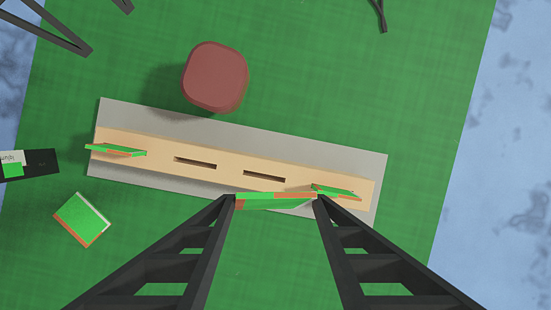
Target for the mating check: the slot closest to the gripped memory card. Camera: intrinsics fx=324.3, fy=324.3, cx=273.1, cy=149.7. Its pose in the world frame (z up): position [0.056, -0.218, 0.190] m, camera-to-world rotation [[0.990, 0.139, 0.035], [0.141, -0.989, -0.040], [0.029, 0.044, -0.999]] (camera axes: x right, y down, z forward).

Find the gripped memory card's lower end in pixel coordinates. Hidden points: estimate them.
(266, 206)
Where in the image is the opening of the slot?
(264, 176)
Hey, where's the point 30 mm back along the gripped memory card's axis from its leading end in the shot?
(276, 196)
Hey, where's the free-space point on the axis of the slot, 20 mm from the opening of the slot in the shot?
(264, 181)
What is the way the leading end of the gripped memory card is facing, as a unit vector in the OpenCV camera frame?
[-0.13, 0.27, 0.95]
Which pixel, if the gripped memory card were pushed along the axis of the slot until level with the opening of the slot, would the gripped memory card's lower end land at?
(265, 183)
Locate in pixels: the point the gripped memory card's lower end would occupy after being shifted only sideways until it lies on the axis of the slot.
(264, 196)
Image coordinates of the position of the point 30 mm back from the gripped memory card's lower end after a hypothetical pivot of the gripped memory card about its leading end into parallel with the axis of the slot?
(266, 229)
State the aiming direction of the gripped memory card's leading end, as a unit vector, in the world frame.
[-0.05, -0.32, -0.94]
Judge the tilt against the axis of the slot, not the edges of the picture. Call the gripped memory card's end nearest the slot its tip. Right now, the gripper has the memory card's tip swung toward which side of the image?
Left
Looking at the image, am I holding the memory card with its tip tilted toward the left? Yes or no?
Yes
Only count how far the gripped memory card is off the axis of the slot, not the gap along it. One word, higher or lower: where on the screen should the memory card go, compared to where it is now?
higher
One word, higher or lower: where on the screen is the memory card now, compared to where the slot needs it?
lower
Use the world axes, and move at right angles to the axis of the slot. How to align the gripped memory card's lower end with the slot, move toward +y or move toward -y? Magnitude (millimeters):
+y, 4 mm
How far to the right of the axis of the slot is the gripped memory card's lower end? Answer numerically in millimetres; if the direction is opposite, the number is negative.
1
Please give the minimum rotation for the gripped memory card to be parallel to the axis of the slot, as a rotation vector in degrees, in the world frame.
[19, -3, 0]
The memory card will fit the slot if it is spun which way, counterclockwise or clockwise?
clockwise
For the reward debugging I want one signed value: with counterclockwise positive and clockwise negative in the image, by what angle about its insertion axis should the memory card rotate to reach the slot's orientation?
-11°
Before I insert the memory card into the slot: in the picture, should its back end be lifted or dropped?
Dropped
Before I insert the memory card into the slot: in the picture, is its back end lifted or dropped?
Lifted
